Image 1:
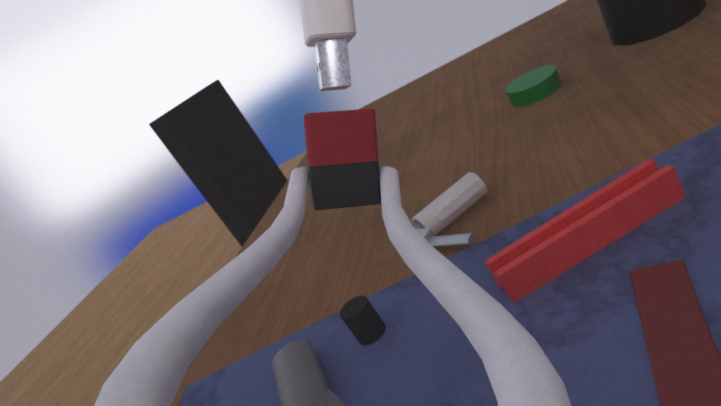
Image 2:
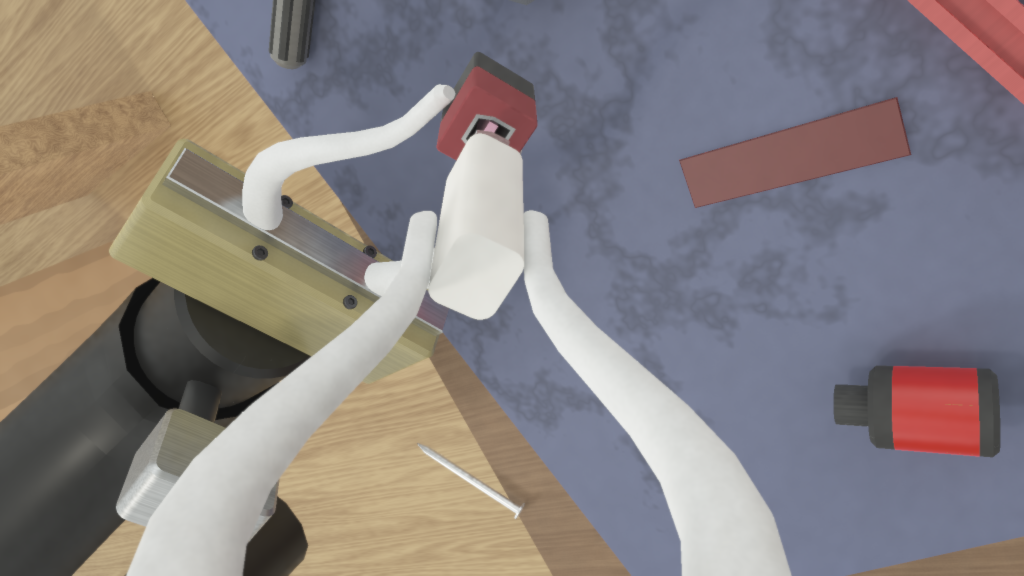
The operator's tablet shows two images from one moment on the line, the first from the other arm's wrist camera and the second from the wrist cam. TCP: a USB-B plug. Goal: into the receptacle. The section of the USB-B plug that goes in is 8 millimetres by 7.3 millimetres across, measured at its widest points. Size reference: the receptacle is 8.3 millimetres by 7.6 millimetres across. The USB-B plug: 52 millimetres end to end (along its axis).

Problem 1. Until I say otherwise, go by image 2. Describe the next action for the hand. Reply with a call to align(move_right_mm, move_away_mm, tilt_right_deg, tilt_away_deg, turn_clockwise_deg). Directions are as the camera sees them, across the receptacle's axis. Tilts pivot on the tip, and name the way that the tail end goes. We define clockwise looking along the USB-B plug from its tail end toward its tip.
align(0.0, 0.0, 1, 2, 3)
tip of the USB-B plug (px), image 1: x=335, y=88
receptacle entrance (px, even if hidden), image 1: x=337, y=111
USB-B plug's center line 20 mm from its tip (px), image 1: x=326, y=8
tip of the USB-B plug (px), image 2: x=486, y=147
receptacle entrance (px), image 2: x=486, y=136
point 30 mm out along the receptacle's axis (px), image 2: x=484, y=200
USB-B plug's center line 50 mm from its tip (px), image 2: x=476, y=270
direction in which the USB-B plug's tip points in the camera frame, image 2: [-0.01, -0.56, 0.83]
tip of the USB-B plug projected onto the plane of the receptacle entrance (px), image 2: x=486, y=136
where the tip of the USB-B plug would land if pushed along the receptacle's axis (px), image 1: x=337, y=111

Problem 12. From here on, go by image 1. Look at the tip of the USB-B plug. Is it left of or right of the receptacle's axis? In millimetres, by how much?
0.0 mm
